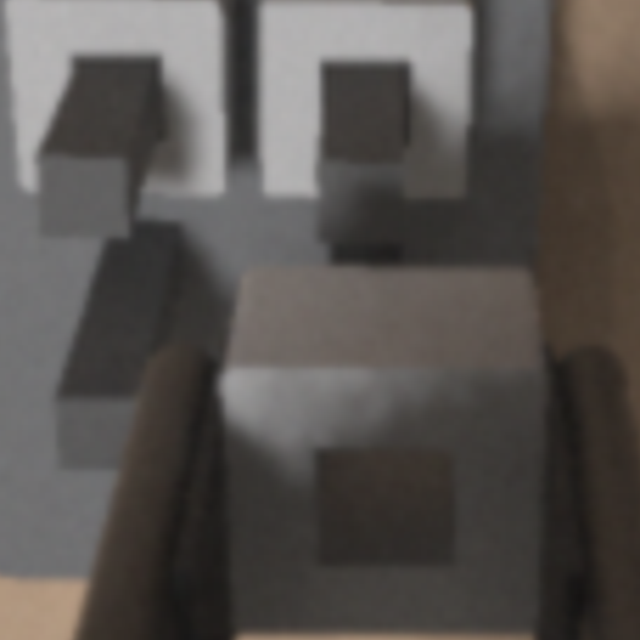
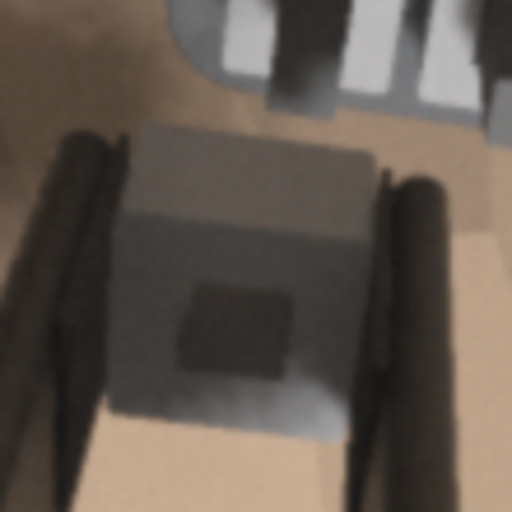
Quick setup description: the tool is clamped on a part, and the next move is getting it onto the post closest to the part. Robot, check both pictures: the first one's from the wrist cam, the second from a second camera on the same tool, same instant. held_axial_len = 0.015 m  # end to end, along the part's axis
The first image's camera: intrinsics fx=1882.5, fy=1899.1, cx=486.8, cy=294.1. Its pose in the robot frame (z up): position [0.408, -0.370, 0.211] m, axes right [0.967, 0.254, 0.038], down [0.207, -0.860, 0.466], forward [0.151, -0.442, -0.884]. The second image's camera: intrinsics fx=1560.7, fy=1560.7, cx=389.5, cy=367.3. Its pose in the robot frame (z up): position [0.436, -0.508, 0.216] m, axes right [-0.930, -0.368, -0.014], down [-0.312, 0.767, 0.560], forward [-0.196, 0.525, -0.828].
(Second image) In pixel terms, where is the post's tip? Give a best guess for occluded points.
[304, 83]
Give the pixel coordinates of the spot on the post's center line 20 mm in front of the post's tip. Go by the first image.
[354, 311]
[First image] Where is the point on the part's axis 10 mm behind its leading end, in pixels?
[386, 466]
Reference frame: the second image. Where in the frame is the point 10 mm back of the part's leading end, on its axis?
[240, 297]
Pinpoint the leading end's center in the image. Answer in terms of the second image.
[250, 235]
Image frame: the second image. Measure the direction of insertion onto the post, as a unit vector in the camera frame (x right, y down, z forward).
[0.01, -0.56, 0.83]
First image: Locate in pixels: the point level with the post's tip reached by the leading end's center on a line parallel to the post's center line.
[392, 199]
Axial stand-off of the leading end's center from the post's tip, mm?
33.5 mm
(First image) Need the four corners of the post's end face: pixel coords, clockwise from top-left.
[315, 162], [404, 164], [402, 244], [316, 242]
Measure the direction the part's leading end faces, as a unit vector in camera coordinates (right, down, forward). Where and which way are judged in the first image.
[-0.03, -0.43, 0.90]
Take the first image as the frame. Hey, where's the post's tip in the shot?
[359, 203]
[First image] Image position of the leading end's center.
[388, 395]
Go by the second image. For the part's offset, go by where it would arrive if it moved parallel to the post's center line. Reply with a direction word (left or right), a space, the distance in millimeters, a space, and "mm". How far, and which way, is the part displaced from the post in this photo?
left 2.8 mm
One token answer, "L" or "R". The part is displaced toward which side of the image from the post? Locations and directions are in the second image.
L
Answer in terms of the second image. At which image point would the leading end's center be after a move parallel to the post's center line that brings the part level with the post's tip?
[277, 83]
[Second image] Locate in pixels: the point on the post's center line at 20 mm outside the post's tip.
[291, 167]
